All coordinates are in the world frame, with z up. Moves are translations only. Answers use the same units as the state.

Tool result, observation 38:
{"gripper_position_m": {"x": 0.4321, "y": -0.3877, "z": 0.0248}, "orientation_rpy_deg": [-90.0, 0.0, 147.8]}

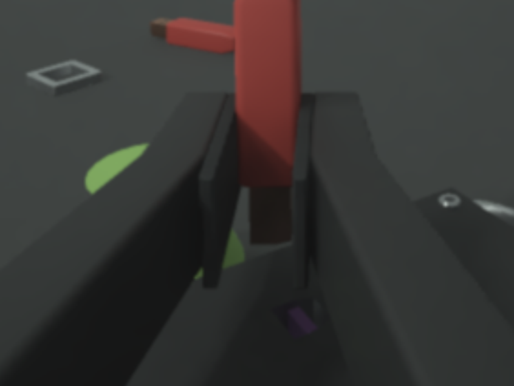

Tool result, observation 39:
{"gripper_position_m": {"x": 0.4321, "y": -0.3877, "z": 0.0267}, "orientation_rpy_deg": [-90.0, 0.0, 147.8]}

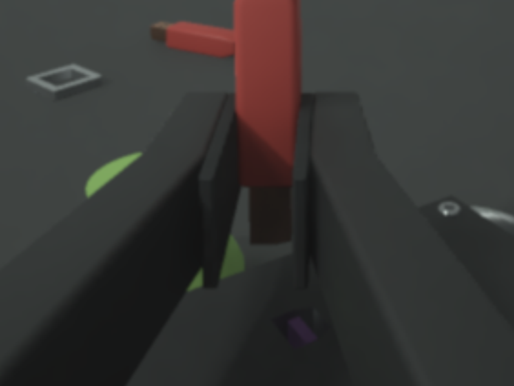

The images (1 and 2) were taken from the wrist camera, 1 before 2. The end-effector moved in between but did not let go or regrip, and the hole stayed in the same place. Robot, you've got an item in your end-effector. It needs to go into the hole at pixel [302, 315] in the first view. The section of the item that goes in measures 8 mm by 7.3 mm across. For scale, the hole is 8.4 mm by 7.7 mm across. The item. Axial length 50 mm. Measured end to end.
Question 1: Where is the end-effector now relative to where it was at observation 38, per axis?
{"x": 0.0000, "y": 0.0000, "z": 0.0019}

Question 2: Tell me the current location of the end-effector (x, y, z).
{"x": 0.4321, "y": -0.3877, "z": 0.0267}
